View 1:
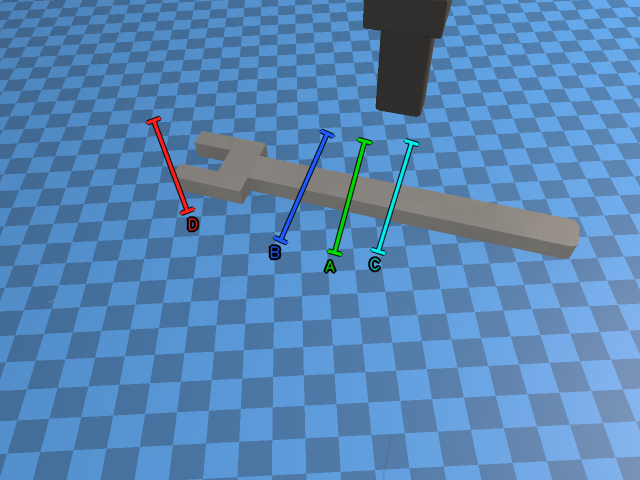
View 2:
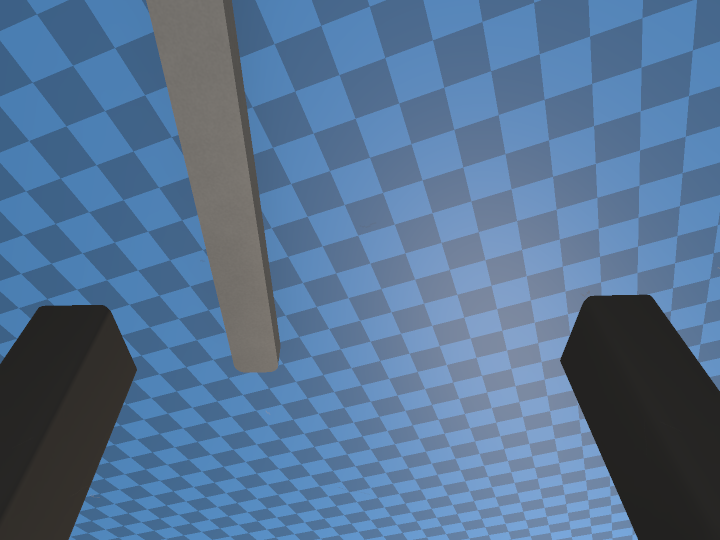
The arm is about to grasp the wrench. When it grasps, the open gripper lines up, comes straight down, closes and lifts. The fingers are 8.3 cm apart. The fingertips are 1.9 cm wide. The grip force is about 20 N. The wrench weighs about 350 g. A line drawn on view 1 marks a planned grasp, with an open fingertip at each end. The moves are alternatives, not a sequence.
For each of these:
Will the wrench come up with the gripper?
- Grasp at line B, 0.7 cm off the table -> Yes.
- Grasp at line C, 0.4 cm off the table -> Yes.
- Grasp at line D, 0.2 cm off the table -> No.
